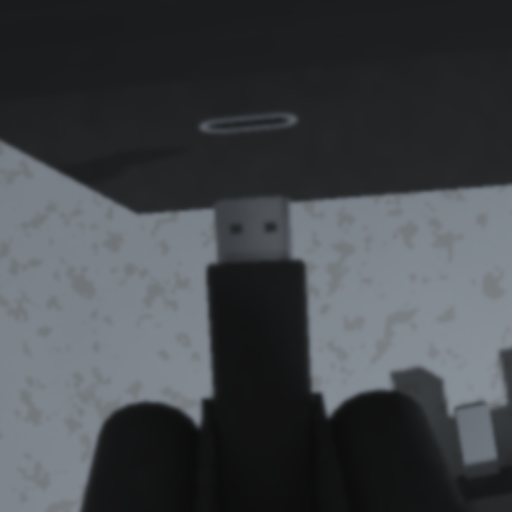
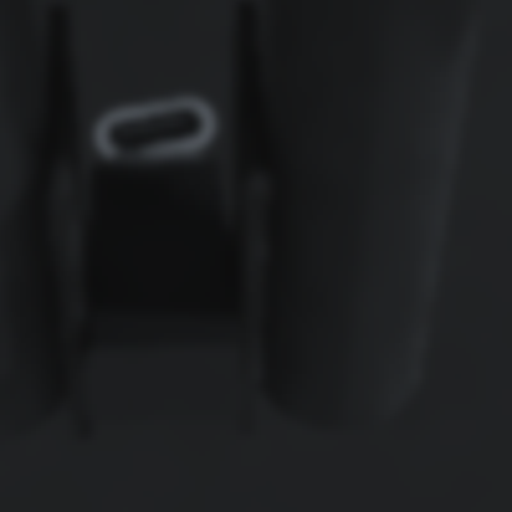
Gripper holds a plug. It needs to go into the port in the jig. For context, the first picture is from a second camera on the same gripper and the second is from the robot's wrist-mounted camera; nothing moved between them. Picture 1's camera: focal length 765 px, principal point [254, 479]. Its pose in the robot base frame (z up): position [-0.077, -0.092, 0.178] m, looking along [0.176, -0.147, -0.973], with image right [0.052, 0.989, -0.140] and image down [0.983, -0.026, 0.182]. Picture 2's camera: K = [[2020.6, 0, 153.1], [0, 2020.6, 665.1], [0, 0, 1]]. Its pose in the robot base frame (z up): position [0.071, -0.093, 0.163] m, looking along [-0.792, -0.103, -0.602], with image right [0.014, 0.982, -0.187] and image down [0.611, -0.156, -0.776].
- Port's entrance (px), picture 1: [248, 123]
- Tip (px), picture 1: [251, 199]
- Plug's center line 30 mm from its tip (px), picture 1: [266, 476]
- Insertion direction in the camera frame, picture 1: [-0.05, -0.98, -0.18]
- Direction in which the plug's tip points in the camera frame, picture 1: [-0.05, -1.00, -0.08]
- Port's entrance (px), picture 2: [154, 130]
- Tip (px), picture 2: [155, 163]
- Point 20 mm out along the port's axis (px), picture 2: [158, 228]
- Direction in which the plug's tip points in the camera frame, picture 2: [-0.01, -0.53, 0.85]
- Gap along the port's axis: 7.8 mm
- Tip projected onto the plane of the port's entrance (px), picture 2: [154, 127]
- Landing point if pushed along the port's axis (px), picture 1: [247, 122]
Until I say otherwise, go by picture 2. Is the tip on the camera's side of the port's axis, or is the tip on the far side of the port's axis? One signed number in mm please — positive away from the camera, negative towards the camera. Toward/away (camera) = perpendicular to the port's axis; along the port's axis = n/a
-0.3
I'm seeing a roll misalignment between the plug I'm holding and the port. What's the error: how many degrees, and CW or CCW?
9° CW
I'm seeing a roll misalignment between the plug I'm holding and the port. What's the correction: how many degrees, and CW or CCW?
9° CCW
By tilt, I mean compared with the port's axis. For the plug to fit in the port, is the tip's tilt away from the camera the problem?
Yes
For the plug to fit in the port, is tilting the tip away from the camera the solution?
No
